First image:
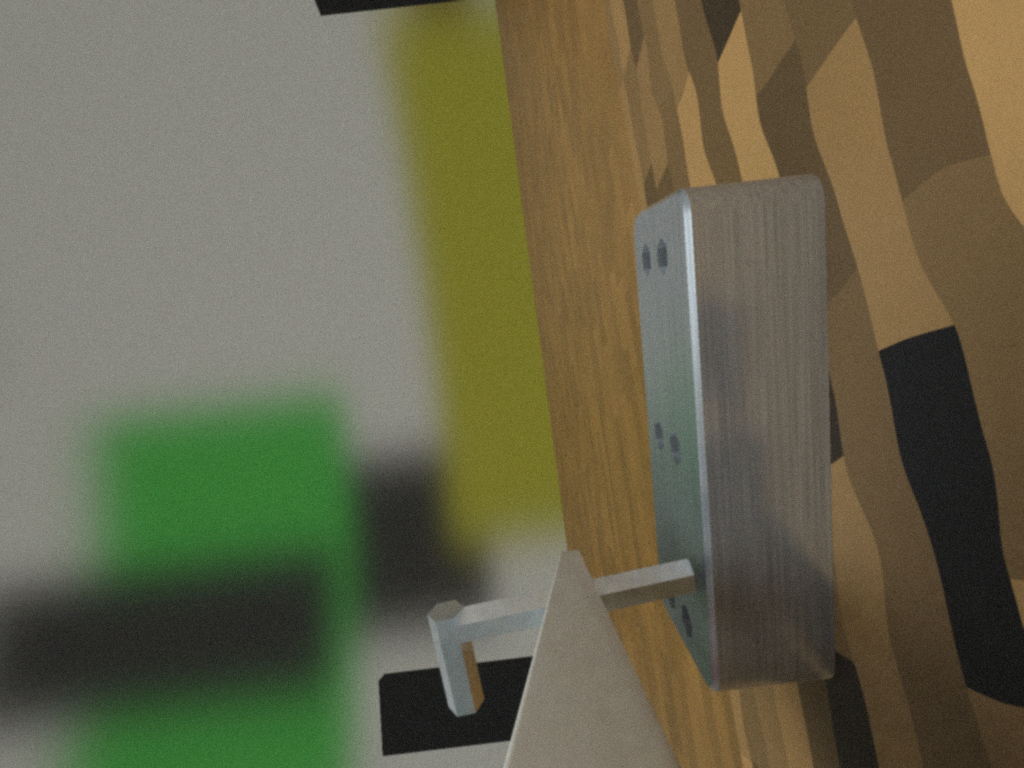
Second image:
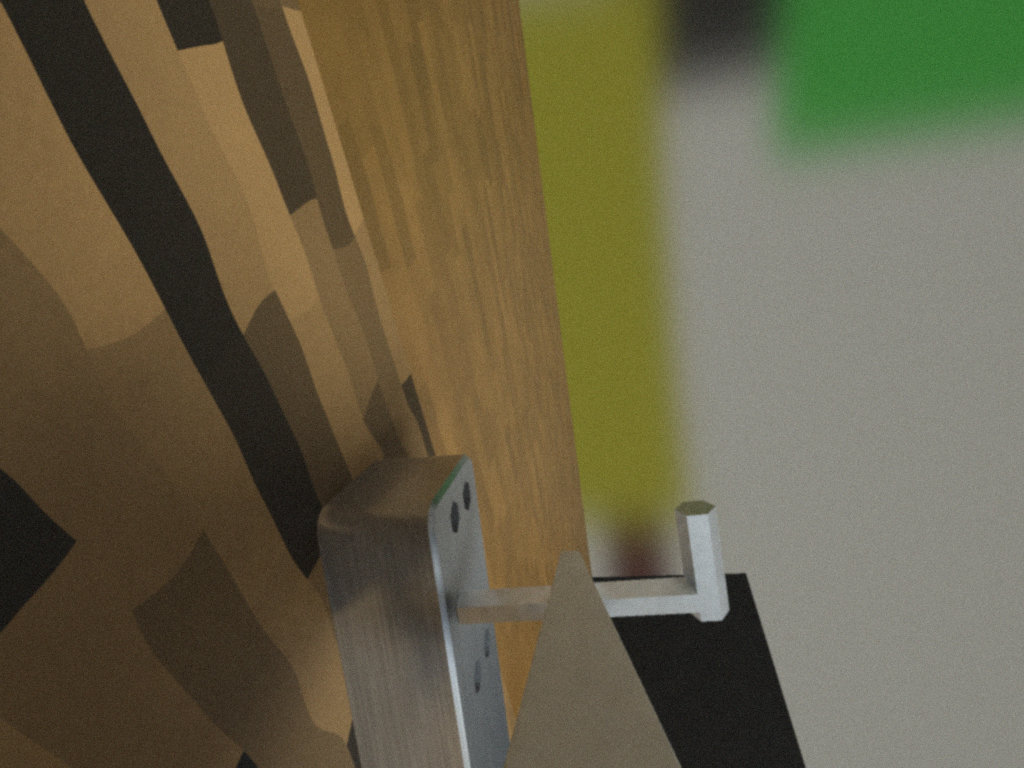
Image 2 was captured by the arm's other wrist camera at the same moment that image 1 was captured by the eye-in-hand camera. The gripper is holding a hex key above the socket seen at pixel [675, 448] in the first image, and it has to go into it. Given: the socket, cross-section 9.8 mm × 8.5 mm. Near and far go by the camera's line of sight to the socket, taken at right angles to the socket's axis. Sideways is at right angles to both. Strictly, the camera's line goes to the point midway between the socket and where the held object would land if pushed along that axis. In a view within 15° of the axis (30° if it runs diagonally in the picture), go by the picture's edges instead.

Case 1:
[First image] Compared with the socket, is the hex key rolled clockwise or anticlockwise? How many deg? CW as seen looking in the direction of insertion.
clockwise, 1 degree

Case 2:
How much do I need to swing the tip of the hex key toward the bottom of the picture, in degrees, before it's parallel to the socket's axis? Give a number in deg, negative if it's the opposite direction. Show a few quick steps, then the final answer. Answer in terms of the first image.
Tip at (691,574)
50 mm back along its center line: (502,615)
If it were straight, that would be at (500,597)
The difference has a component of 17.8 px toward the bottom of the picture
At about 4.14 px/mm, that's 17.8 / 4.14 = 4.3 mm
Its tail end leans asin(4.3 / 50) = 5° that way, so its tip points toward the top of the picture
=> +5

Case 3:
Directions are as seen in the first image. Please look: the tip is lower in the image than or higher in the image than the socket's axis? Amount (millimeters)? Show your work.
Tip at (691,574), socket at (675,448)
Gap along the axis ≈ 1.6 mm
Pushed straight in, it lands at (697,574)
Its miss has a component of 127.5 px toward the bottom of the picture
Scale that way ≈ 3.89 px/mm
Offset = 127.5 / 3.89 = 32.8 mm
=> lower, 32.8 mm

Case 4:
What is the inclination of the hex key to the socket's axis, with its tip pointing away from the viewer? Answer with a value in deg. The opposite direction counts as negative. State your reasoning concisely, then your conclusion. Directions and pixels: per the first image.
Tip at (691,574)
50 mm back along its center line: (502,615)
If it were straight, that would be at (500,597)
The difference has a component of 0.5 px toward the viewer
At about 0.54 px/mm, that's 0.5 / 0.54 = 0.9 mm
Its tail end leans asin(0.9 / 50) = 1° that way, so its tip points away from the viewer
=> +1
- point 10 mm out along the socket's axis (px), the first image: (638,452)
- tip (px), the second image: (460,607)
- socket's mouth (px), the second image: (477,676)
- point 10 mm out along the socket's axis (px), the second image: (510,676)
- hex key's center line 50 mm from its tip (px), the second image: (648,596)
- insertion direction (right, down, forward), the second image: [-0.98, 0.08, 0.16]
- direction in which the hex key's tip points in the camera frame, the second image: [-0.96, 0.14, 0.22]
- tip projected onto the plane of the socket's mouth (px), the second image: (454,607)
